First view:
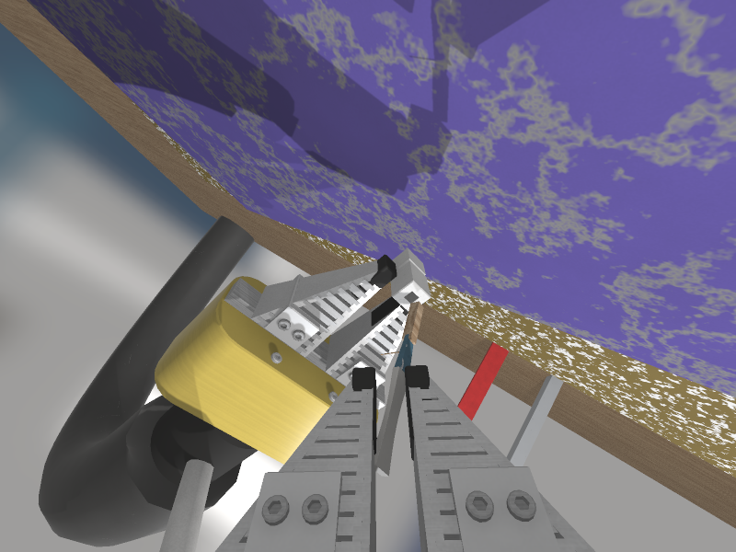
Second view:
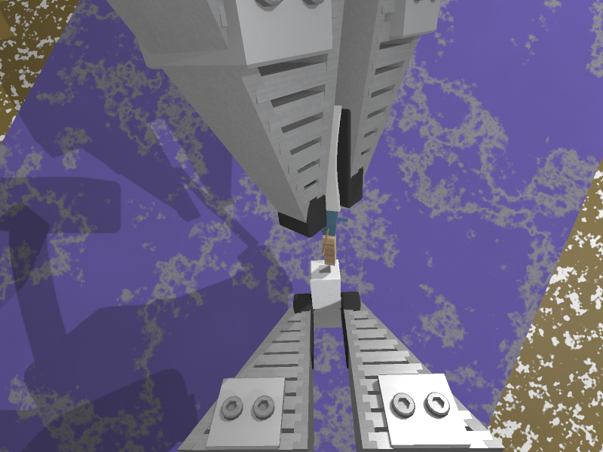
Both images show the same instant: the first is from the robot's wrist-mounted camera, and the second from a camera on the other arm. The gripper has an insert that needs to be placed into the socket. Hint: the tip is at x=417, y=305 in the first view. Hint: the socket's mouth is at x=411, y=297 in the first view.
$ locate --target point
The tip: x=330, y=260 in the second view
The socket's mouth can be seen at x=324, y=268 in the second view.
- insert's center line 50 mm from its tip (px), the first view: x=388, y=429
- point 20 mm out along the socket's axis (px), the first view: x=416, y=330
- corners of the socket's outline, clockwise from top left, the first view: x=403, y=297, x=412, y=291, x=419, y=297, x=410, y=303
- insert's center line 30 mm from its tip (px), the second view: x=328, y=208
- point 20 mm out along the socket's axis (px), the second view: x=322, y=224
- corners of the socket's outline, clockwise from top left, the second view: x=318, y=265, x=330, y=264, x=330, y=272, x=319, y=273
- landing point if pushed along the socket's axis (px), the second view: x=330, y=267
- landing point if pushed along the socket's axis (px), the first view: x=416, y=300
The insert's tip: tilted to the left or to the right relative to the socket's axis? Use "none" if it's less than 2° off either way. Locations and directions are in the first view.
right
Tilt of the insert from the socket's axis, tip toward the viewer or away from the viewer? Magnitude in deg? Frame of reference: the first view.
toward, 10°
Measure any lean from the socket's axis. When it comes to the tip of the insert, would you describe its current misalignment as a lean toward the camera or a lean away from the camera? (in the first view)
Toward
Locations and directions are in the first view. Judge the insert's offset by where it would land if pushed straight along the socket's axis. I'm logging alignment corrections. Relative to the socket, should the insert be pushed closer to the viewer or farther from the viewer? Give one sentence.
It should be pushed closer to the viewer.
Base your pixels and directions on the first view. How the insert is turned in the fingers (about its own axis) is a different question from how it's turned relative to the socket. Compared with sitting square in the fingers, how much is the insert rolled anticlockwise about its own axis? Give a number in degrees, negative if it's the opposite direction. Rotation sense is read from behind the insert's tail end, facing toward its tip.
+29
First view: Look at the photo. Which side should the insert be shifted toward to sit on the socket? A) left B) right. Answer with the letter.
A
